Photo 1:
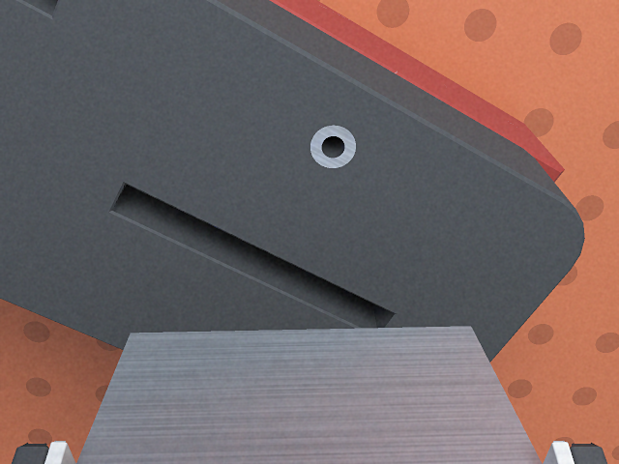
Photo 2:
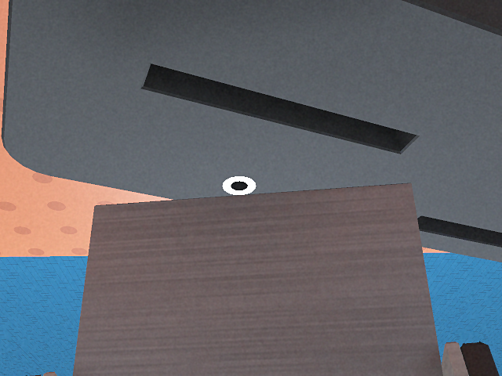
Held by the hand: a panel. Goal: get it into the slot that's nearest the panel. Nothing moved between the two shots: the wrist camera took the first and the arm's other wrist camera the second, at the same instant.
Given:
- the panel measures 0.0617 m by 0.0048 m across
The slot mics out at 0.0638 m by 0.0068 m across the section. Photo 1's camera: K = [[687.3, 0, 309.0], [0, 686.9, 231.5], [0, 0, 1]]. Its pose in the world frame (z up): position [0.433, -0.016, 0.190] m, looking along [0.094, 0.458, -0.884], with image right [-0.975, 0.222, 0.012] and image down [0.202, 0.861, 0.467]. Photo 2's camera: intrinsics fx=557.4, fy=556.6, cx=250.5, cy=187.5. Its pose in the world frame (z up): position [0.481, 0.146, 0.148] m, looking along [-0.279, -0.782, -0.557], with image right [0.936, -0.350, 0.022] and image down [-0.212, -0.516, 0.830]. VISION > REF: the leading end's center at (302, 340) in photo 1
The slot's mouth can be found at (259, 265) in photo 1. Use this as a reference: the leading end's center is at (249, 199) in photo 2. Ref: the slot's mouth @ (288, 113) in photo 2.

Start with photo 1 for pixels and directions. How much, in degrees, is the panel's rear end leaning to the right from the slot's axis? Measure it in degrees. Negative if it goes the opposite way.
1
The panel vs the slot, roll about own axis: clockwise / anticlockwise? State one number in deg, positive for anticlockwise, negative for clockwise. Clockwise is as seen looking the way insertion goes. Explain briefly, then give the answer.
Across its leading end, its midline runs from (131, 343) to (469, 336)
Matched to the slot, that would run from (147, 266) to (442, 407)
So it's rolled about 30° anticlockwise
Answer: 30
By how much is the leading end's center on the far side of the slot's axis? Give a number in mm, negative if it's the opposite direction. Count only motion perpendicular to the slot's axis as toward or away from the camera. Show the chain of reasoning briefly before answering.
Photo 1: leading end at (302, 340), slot at (259, 265)
Photo 2: leading end at (249, 199), slot at (288, 113)
Let g be the gap along the axis, d the offset away from photo 1's camera, and s the offset to the right in photo 1
s ≈ 9.1 mm
In photo 1 it looks 12.8 mm out along the axis: 0.51 g + 0.86 d - 0.05 s = 12.8
In photo 2 it looks 16.0 mm out along the axis: 0.75 g - 0.66 d - 0.02 s = 16.0
Solving: g = 23.1 mm, d = 1.7 mm
Answer: 1.7
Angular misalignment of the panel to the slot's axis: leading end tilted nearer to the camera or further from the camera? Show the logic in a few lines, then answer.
If it were straight, the panel would be seen about 37° from end-on
It's seen about 30° from end-on
Its rear end leans 37 - 30 = 7° nearer to the camera, so its leading end points further from the camera
Answer: further
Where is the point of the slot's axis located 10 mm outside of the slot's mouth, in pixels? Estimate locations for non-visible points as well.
(256, 291)
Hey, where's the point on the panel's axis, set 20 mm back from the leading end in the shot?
(305, 406)
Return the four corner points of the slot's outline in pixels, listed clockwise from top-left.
(124, 184), (395, 315), (378, 336), (111, 211)
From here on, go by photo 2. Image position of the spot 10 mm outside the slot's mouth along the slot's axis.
(291, 149)
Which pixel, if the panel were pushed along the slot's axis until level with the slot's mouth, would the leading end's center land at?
(247, 111)
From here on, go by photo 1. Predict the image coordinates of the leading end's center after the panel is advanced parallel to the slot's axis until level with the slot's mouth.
(301, 274)
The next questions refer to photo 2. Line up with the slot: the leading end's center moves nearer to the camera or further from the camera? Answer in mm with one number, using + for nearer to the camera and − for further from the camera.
-1.6
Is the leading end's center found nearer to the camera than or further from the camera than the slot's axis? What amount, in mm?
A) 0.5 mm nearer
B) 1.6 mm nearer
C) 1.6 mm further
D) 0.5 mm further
B
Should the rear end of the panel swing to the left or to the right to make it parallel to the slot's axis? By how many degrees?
1° right
